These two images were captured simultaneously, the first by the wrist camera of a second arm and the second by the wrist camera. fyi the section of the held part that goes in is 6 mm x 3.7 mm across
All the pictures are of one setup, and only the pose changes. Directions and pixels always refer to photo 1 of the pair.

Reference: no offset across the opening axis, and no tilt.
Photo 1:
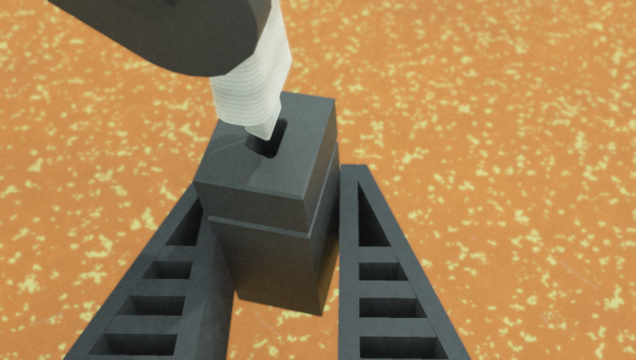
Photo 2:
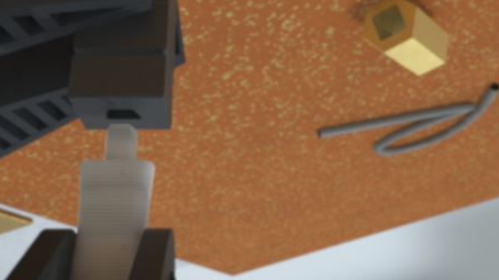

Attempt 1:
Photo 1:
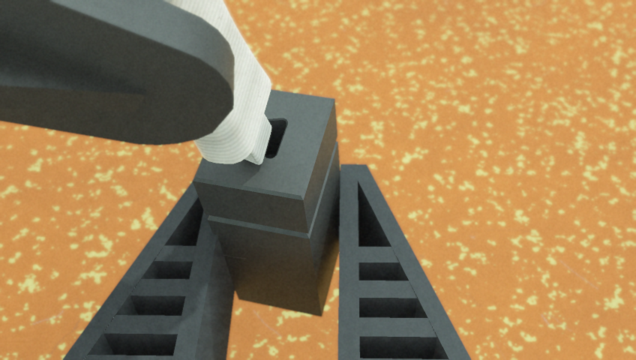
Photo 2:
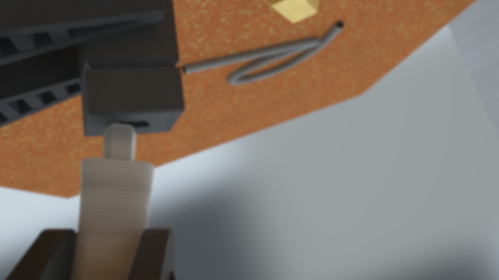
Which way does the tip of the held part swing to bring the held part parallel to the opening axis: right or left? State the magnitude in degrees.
left, 11°
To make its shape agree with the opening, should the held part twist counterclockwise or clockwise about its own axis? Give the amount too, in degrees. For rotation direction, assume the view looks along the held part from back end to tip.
0°
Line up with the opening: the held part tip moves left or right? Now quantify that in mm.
right, 1.6 mm
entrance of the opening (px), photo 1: (265, 136)
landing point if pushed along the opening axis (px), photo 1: (256, 149)

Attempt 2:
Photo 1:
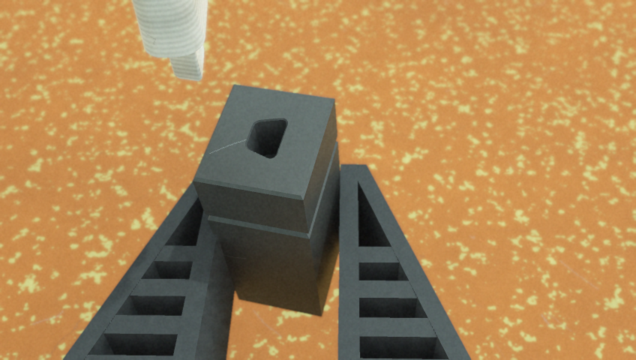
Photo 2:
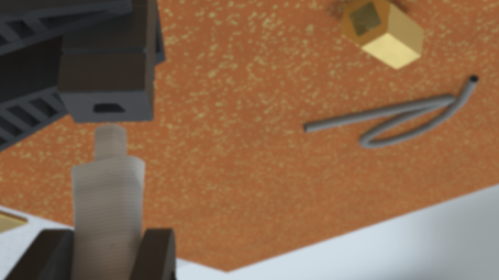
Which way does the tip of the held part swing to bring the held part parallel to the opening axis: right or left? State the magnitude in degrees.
right, 2°
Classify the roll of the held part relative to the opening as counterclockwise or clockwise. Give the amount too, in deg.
counterclockwise, 18°
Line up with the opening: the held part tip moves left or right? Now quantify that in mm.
right, 7.2 mm
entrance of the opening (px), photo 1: (265, 136)
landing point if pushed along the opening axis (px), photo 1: (204, 112)
